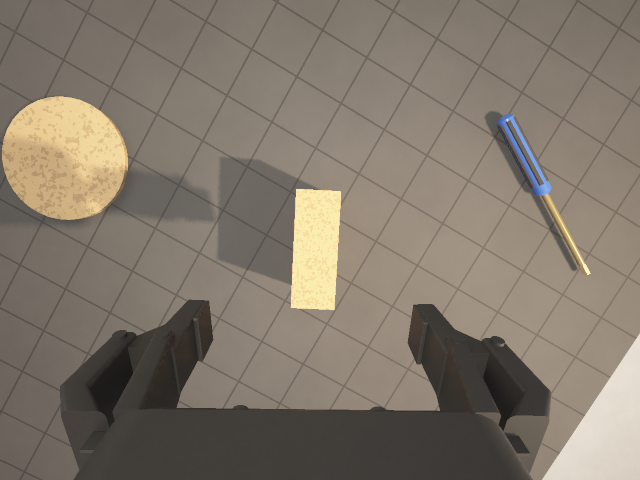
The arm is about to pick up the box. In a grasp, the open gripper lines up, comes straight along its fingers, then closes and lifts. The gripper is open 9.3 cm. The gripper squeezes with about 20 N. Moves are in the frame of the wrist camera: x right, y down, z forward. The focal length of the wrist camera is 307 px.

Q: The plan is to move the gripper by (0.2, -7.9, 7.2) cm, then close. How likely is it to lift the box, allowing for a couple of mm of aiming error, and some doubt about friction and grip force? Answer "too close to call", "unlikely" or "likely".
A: likely

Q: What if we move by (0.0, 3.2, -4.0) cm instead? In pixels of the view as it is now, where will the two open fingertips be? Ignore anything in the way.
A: (169, 448) and (444, 450)

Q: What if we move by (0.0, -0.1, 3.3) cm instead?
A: (232, 304) and (393, 307)

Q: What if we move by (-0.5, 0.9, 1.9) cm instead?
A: (214, 328) and (389, 331)

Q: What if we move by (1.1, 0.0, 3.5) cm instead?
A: (252, 304) and (412, 307)
